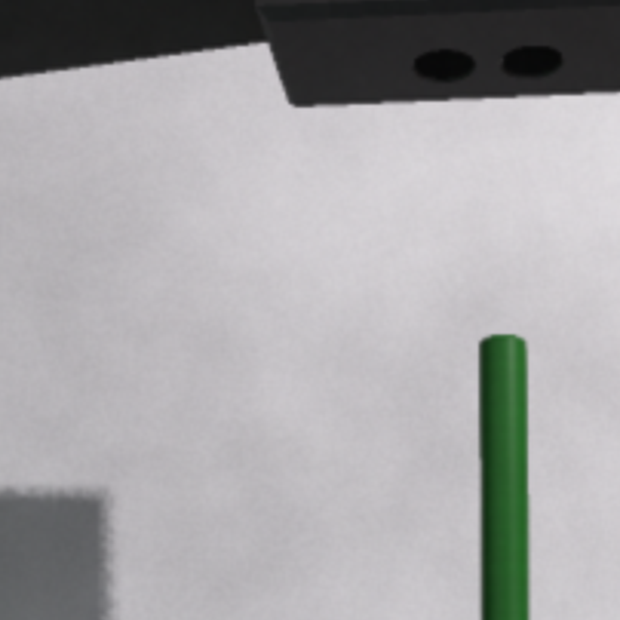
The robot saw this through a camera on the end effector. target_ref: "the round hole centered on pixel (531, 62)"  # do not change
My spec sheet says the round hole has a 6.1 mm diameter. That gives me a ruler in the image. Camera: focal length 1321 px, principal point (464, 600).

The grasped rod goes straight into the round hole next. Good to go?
Not yet. Swing the grasped rod's back end 3 degrees to the near side, pivoting on its tip. Shift the grasped rod 4 mm right. Then guide it straight in.

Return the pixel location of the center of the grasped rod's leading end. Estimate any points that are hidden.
(502, 339)

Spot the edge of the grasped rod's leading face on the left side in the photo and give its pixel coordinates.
(478, 340)

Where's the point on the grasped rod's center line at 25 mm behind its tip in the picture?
(505, 593)

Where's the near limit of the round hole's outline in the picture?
(531, 46)

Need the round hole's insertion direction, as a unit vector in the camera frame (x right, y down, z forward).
[-0.03, -0.99, 0.11]

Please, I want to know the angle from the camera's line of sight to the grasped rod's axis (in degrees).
75 degrees

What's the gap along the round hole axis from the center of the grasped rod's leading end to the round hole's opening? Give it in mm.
28 mm

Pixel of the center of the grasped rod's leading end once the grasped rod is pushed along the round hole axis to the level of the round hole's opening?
(492, 63)

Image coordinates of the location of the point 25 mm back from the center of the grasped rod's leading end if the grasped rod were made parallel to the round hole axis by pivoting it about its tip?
(512, 592)

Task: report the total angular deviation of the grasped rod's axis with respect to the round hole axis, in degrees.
3 degrees
